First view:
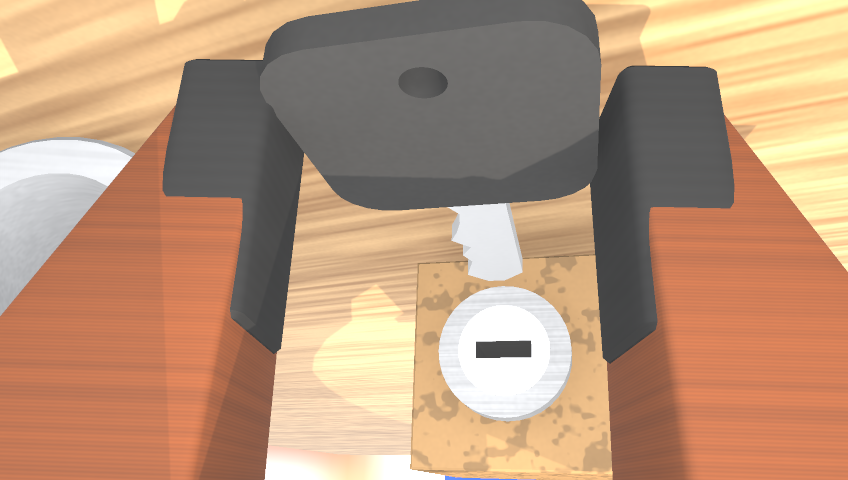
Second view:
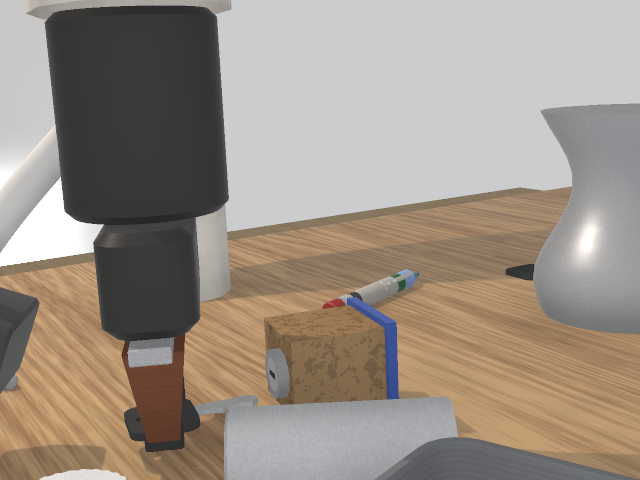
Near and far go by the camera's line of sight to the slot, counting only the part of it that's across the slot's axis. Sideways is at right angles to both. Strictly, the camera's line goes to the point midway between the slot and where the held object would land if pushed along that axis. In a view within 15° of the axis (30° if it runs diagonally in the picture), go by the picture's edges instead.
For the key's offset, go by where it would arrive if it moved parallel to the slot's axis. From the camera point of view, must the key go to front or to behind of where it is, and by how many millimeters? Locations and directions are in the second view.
To front, 4 mm
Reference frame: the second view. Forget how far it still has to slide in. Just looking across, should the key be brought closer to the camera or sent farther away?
closer
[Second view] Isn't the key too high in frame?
No
